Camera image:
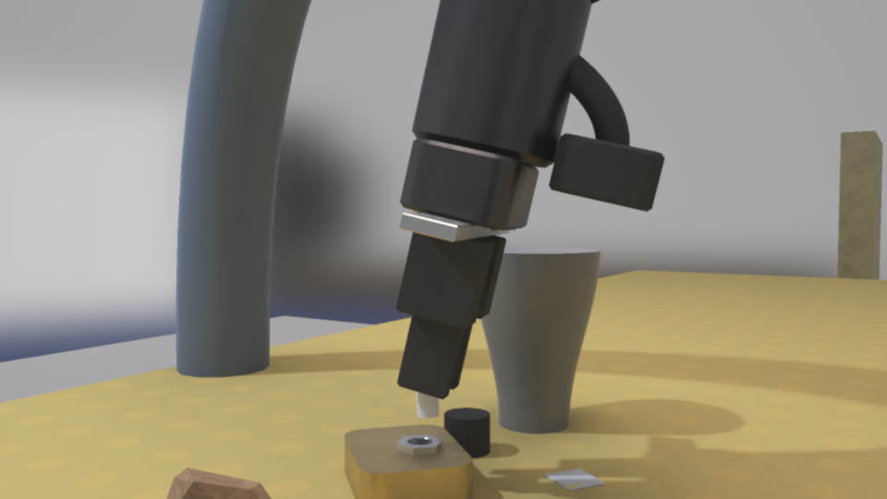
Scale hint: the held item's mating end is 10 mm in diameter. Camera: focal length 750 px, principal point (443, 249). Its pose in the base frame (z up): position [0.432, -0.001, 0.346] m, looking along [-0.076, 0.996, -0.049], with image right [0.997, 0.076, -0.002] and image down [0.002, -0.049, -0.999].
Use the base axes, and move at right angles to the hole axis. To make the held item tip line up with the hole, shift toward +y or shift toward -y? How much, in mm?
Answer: 1.8 mm -y

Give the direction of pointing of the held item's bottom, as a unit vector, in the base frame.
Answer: [0.05, -0.01, -1.00]

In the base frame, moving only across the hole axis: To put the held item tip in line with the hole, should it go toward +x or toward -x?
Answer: -x

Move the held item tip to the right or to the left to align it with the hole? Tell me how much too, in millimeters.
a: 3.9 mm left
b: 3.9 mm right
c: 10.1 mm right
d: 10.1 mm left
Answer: a

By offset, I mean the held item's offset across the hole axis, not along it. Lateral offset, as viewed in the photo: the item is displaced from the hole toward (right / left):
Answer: Right

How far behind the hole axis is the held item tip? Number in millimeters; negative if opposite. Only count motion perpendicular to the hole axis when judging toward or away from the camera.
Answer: 1.5

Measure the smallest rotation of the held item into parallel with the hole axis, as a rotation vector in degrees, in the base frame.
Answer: [1, 3, 0]

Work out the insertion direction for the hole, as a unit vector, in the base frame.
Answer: [0.00, 0.00, -1.00]

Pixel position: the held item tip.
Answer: (428, 415)

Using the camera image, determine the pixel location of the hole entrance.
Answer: (419, 441)

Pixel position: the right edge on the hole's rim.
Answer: (431, 441)

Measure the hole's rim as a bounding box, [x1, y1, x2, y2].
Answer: [407, 437, 431, 444]

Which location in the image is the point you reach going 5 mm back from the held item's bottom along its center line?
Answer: (427, 404)

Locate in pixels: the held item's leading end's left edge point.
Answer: (417, 416)

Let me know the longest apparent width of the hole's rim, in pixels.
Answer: 24

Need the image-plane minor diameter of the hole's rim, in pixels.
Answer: 7

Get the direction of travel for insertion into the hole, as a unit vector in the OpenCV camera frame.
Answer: [0.00, 1.00, 0.05]

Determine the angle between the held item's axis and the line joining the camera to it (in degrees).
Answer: 75.8

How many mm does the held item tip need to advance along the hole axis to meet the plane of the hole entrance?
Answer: 11.2 mm

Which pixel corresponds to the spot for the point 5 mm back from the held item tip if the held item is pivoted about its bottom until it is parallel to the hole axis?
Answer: (428, 404)

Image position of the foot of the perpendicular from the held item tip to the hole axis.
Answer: (419, 416)

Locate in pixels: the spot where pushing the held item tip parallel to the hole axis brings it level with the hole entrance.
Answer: (428, 440)
